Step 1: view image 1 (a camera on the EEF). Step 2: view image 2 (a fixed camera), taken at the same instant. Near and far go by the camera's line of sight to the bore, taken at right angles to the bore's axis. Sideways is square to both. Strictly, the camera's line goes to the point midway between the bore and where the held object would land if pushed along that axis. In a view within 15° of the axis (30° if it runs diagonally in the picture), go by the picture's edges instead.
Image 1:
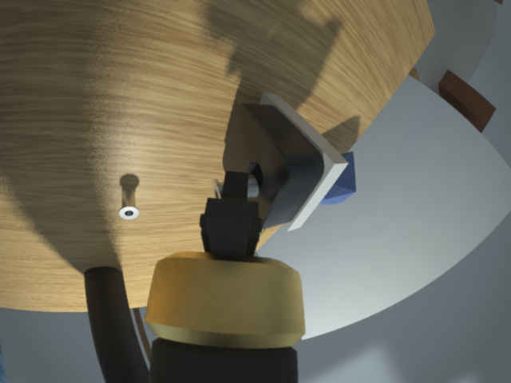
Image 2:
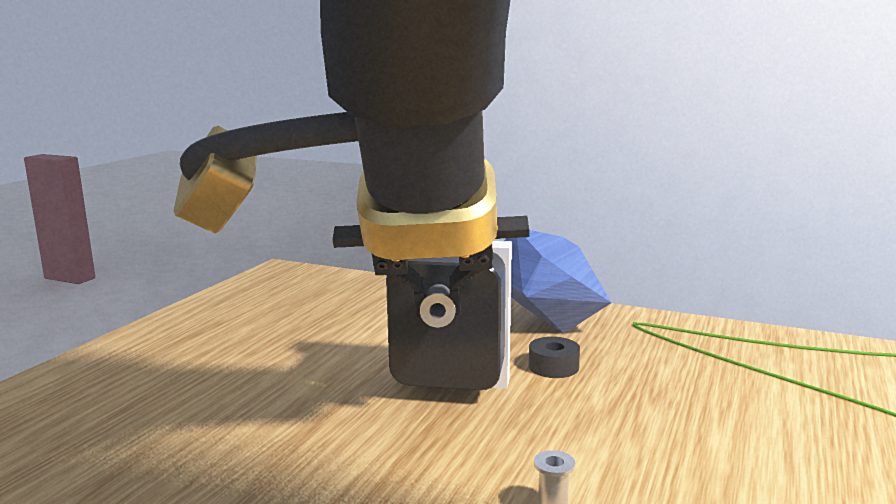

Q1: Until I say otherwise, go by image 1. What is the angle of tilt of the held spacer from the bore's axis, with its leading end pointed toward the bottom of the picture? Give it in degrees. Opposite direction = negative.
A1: -6

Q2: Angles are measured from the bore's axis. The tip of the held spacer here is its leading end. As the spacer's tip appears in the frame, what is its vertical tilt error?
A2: Tip tilted up

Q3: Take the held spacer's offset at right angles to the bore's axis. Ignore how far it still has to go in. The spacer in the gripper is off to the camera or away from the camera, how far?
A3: To the camera, 3 mm.

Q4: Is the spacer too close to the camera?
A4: Yes.

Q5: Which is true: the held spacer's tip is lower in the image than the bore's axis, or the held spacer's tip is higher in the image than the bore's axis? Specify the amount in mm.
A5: lower, 6 mm

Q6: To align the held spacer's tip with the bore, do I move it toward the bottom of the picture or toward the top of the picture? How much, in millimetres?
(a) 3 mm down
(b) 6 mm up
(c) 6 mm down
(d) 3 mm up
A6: b

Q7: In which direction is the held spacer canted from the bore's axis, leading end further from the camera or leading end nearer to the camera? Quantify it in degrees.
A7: nearer, 6 deg

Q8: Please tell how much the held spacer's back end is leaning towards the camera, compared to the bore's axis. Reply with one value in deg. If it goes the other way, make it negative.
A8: -6

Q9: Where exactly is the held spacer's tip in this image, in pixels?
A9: (253, 185)

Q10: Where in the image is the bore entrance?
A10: (254, 176)

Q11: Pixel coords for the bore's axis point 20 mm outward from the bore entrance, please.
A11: (226, 179)

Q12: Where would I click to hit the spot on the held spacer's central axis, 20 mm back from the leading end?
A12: (223, 193)

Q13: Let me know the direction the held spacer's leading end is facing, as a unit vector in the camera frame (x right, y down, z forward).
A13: [0.89, -0.24, 0.38]

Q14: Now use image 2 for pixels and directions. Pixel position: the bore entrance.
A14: (437, 304)

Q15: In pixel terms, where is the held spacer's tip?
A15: (438, 296)

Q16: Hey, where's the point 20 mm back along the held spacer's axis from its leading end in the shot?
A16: (437, 308)

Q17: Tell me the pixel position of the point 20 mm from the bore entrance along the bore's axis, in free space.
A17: (431, 316)

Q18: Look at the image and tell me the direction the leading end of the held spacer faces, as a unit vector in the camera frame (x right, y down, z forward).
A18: [0.01, -0.28, 0.96]

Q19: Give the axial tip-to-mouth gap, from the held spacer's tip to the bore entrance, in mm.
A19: 4 mm

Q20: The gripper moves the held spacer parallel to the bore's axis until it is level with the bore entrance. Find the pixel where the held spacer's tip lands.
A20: (440, 294)

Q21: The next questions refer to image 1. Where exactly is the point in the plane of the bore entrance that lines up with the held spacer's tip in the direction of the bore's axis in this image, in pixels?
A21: (258, 184)
